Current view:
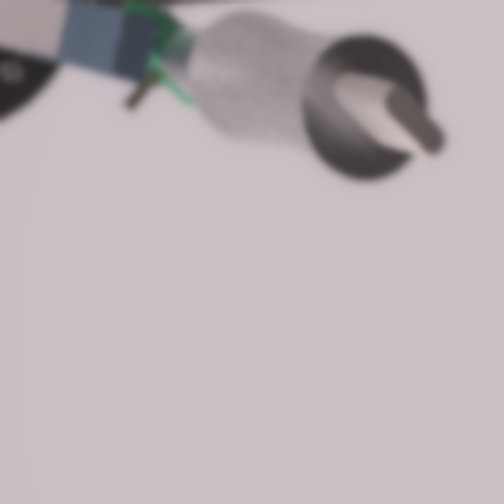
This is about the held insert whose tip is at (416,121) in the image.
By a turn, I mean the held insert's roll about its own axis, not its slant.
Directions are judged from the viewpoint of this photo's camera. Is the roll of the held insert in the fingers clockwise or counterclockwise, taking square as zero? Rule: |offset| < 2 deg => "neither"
Clockwise

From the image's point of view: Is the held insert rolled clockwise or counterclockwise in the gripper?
Clockwise

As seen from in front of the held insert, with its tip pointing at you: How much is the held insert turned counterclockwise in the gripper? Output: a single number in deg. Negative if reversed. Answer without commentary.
-26.8
